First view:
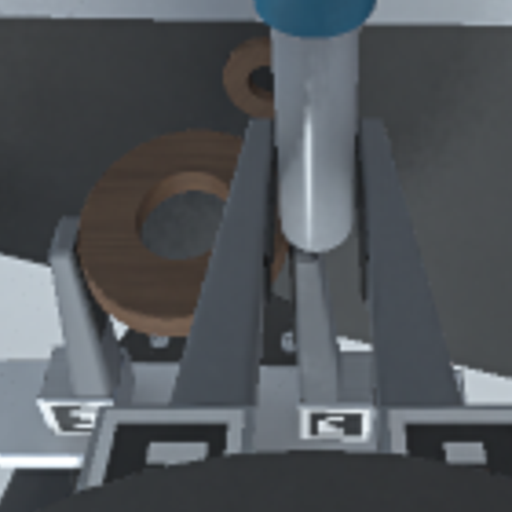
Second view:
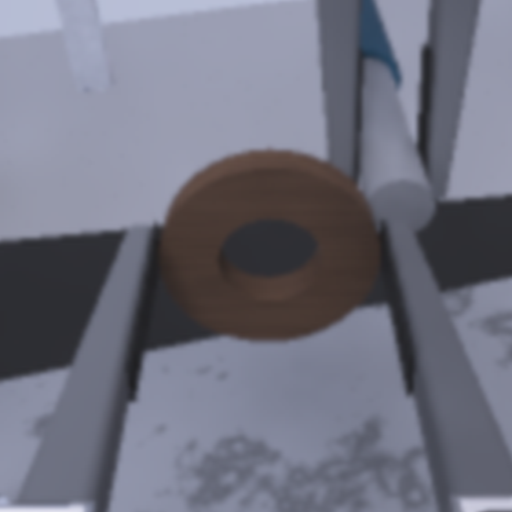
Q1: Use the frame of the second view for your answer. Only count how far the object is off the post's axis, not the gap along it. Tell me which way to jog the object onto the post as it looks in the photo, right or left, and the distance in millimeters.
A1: Right, 24.8 millimeters
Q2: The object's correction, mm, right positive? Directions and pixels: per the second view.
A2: 24.8 mm
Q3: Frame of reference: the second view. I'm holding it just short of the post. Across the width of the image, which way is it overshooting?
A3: To the left.
